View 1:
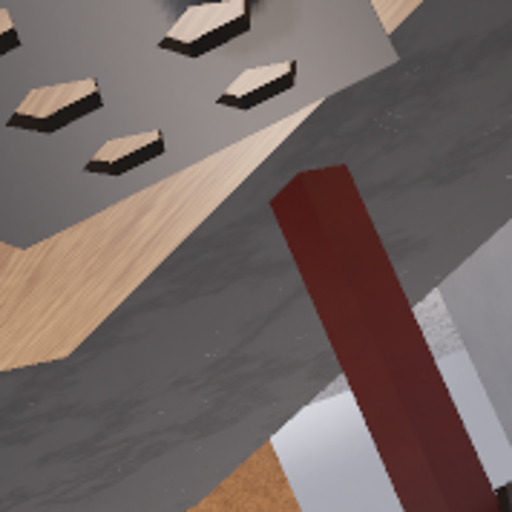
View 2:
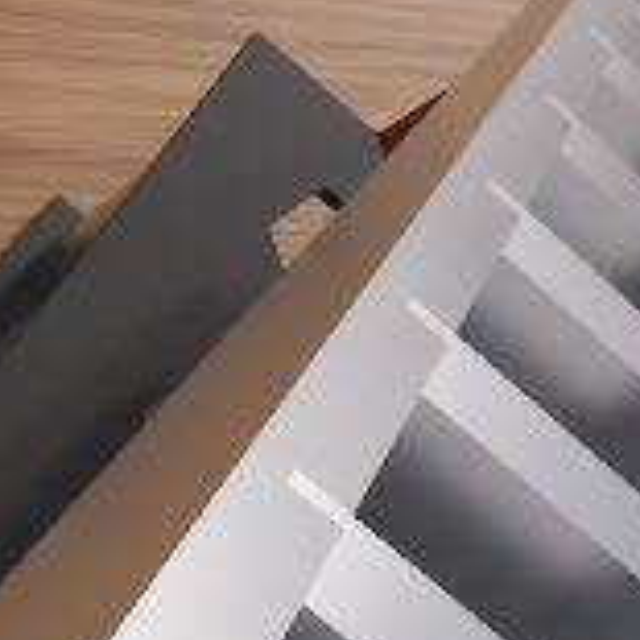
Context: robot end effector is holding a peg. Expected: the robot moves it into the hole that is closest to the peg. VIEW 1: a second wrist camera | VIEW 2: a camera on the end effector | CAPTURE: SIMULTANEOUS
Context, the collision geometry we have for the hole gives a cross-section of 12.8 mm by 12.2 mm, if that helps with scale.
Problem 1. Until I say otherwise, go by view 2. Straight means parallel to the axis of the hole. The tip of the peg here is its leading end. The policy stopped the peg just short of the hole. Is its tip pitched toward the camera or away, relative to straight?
Its tip is pitched away from the camera.
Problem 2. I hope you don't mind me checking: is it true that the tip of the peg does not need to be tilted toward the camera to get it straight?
No
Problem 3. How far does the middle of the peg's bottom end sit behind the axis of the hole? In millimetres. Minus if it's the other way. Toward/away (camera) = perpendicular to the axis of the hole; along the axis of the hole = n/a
+4.7
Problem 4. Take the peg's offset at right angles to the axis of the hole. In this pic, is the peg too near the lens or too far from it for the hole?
Too far
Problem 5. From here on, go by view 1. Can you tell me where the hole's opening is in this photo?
x=259, y=86
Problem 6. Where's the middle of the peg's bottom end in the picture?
x=310, y=187
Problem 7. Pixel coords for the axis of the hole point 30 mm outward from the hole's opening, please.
x=347, y=278
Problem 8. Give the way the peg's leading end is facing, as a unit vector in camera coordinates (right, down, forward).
[-0.40, -0.90, 0.19]
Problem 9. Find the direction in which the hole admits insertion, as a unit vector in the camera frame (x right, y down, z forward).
[-0.41, -0.90, 0.10]
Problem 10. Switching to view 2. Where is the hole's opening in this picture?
x=329, y=251
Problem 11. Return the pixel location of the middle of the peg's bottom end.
x=433, y=160
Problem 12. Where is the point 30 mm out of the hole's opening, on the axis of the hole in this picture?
x=505, y=138
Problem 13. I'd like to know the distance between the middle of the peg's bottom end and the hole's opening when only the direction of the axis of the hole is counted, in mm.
14.6
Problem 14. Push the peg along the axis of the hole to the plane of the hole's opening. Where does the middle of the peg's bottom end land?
x=353, y=213
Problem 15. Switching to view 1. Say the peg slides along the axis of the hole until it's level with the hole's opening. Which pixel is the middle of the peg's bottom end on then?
x=270, y=97
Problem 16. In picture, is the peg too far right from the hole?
Yes
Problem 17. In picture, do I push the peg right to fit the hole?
No
